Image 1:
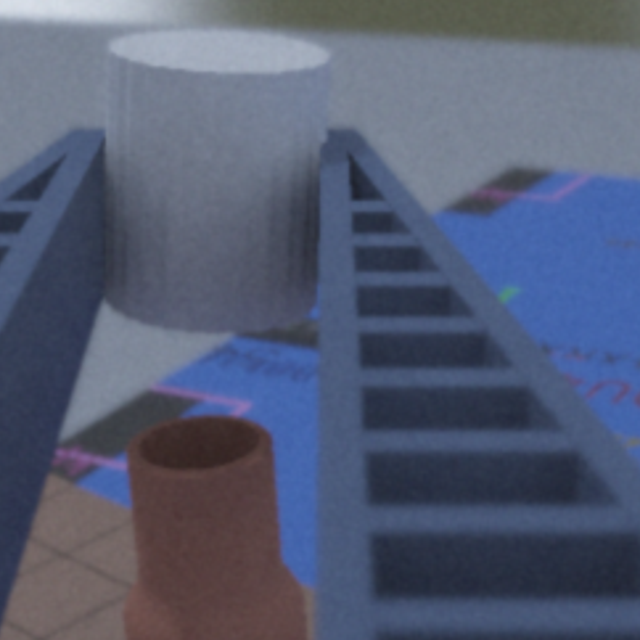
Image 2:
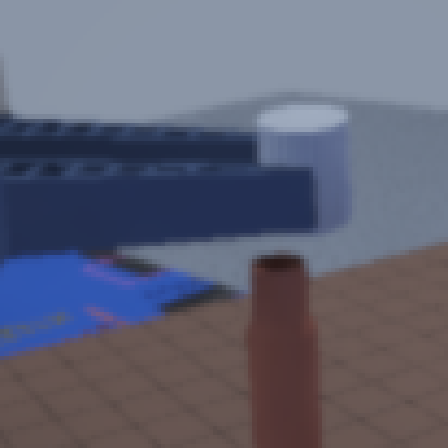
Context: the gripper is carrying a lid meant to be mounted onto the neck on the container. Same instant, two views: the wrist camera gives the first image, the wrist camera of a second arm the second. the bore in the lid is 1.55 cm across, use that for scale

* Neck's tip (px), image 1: (199,443)
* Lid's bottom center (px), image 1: (210,297)
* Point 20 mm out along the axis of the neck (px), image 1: (181,247)
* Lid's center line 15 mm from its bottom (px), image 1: (216,150)
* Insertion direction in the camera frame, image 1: [0.06, 0.95, 0.30]
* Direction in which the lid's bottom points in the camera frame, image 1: [-0.06, 0.96, 0.29]
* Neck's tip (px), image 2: (278,261)
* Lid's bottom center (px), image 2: (308,217)
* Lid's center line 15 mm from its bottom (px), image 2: (305,158)
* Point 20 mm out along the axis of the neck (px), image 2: (274,182)
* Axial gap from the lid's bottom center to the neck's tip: 11.9 mm
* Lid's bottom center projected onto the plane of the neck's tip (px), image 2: (310,264)
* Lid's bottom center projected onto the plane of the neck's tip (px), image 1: (219,407)
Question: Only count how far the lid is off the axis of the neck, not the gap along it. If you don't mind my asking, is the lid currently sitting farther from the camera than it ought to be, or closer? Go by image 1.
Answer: farther
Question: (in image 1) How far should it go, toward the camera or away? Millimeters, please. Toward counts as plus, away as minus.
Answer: +8.3 mm
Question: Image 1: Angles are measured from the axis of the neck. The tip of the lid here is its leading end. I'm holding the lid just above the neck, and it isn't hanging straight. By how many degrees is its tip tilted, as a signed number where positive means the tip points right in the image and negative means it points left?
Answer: -7°
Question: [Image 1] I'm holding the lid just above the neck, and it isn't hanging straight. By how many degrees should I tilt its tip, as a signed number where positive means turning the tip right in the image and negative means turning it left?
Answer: 7°
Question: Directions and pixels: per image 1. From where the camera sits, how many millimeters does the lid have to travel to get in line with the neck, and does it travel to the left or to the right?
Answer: 2.3 mm, to the left
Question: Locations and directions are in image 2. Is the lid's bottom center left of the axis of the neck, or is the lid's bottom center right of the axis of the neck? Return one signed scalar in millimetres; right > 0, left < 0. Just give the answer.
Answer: +7.8
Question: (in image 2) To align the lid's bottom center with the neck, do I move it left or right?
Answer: Left
